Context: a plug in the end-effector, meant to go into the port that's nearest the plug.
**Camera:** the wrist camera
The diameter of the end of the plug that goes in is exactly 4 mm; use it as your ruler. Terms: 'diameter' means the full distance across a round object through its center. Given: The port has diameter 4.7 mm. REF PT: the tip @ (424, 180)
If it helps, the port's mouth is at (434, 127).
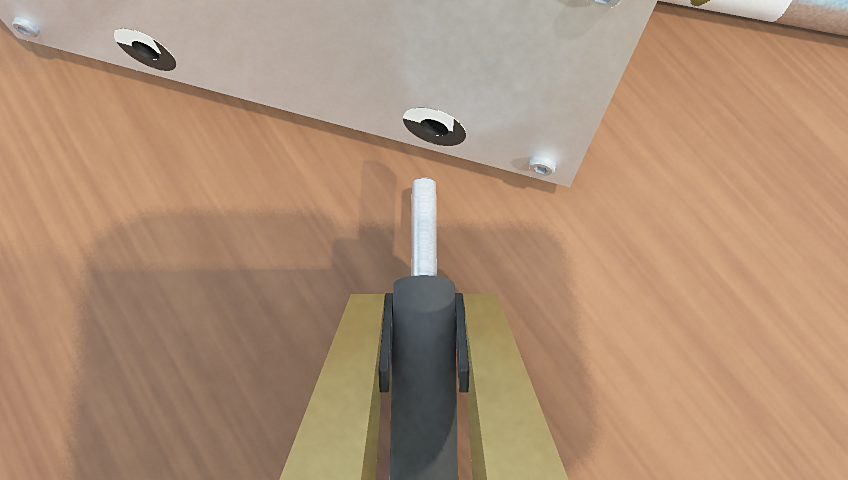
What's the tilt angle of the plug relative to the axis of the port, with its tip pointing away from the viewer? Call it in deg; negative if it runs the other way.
+4
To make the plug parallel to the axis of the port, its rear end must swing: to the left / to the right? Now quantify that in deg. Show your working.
Tip at (424, 180)
30 mm back along its center line: (424, 362)
If it were straight, that would be at (364, 354)
The difference has a component of 58.2 px to the right
At about 6.73 px/mm, that's 58.2 / 6.73 = 8.6 mm
Its rear end leans asin(8.6 / 30) = 17° that way, so its tip points to the left
=> left, 17 degrees
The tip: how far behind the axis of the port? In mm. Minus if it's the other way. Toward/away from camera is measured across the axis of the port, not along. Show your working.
Tip at (424, 180), port at (434, 127)
Gap along the axis ≈ 6.6 mm
Pushed straight in, it lands at (435, 147)
Its miss has a component of 18.2 px away from the viewer
Scale that way ≈ 2.97 px/mm
Offset = 18.2 / 2.97 = 6.1 mm
=> +6.1
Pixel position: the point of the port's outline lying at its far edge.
(432, 134)
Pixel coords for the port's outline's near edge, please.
(436, 120)
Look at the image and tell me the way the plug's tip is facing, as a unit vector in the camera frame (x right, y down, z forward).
[0.00, -0.93, 0.37]
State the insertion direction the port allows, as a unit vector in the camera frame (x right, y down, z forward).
[0.29, -0.89, 0.34]
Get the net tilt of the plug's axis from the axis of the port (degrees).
17 degrees
